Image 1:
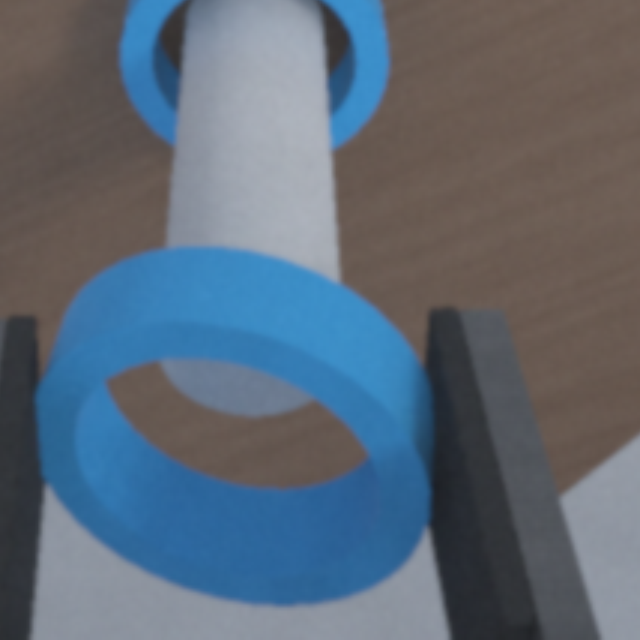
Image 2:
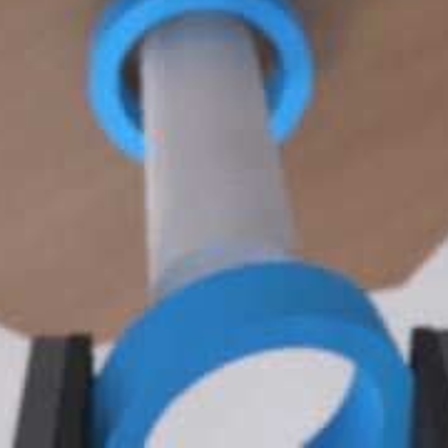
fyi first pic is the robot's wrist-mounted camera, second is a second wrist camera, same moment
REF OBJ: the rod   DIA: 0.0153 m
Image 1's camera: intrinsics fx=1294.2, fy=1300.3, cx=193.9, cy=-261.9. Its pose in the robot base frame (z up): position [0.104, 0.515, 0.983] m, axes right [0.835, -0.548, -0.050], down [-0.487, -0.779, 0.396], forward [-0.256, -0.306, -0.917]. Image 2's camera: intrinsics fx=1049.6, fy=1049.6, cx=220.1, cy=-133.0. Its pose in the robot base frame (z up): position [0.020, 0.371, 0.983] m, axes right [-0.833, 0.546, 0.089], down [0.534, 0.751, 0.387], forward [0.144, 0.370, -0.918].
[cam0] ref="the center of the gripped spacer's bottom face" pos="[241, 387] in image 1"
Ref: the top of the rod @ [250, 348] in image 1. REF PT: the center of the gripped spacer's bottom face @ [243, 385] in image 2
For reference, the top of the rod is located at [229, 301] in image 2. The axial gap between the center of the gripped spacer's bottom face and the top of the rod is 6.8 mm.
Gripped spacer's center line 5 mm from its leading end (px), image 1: [229, 447]
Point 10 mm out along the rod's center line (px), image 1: [248, 459]
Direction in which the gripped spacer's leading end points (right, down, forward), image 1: [0.21, -0.41, 0.89]
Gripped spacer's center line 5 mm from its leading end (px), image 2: [258, 430]
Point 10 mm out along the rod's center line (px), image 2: [240, 387]
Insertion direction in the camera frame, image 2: [-0.09, -0.39, 0.92]
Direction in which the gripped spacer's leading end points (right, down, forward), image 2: [-0.25, -0.35, 0.90]
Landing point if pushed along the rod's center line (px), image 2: [235, 328]
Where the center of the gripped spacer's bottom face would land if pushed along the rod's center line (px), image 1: [243, 315]
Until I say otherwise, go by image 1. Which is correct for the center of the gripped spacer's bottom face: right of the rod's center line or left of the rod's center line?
Left
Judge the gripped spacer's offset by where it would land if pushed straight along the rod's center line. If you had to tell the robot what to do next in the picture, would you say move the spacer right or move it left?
I'd say move it right.
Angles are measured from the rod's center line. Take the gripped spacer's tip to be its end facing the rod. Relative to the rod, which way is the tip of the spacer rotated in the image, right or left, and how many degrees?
Right, 9 degrees
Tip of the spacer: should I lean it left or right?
Left.
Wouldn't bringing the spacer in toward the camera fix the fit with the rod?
No
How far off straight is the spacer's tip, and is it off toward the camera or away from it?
2°, toward the camera
